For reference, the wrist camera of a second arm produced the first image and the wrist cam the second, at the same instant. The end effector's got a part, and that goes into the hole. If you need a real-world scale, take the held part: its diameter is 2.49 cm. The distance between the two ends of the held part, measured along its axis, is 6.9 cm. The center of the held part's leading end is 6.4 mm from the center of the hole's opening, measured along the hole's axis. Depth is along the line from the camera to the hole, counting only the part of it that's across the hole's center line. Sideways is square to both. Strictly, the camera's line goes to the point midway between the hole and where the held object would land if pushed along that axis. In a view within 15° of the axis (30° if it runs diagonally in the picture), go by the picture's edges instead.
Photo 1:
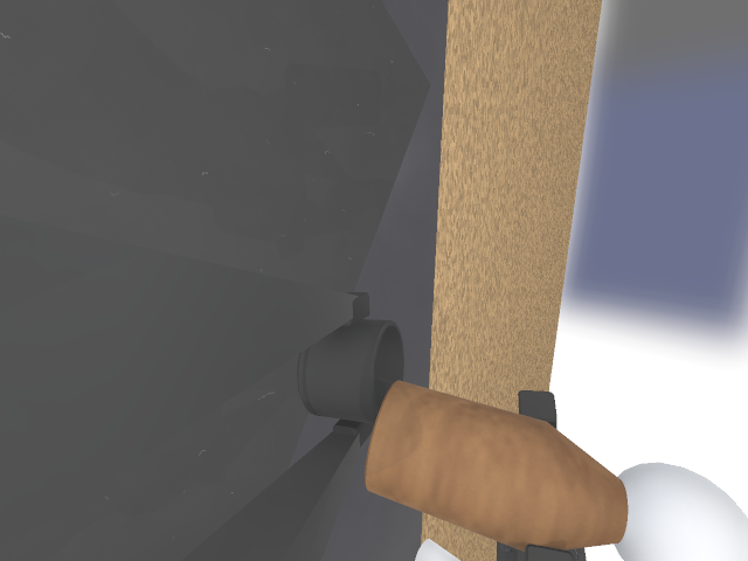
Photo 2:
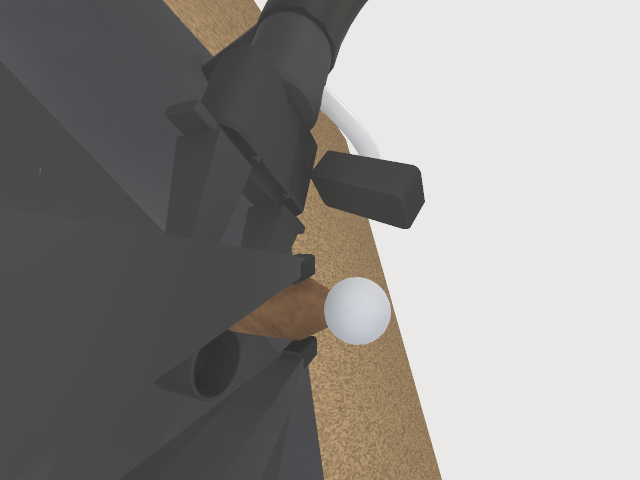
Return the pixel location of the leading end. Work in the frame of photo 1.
(384, 432)

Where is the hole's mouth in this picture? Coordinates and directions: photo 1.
(390, 371)

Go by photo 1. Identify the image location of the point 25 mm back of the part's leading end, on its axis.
(494, 469)

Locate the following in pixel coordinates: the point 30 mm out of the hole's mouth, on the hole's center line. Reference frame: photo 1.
(494, 380)

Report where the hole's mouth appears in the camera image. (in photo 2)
(218, 362)

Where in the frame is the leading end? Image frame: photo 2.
(240, 302)

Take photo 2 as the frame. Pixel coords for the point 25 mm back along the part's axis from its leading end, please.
(283, 305)

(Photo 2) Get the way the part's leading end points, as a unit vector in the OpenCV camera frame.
[-0.83, 0.07, 0.56]

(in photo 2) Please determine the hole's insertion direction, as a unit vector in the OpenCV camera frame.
[-0.91, 0.00, 0.41]

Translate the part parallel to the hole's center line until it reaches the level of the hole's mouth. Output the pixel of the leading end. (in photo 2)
(229, 301)

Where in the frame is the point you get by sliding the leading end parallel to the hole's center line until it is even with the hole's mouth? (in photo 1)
(358, 428)

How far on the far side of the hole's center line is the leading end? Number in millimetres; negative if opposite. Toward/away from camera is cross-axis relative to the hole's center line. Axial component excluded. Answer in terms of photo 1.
-21

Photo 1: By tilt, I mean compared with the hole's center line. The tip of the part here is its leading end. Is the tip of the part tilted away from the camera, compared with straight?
No

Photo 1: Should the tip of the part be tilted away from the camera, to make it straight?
Yes

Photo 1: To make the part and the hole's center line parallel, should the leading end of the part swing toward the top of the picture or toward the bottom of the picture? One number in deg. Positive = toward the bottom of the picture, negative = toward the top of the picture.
+10

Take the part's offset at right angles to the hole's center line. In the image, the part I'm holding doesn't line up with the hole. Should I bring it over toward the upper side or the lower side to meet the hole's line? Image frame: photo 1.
upper

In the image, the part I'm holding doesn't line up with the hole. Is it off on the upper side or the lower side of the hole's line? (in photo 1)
lower
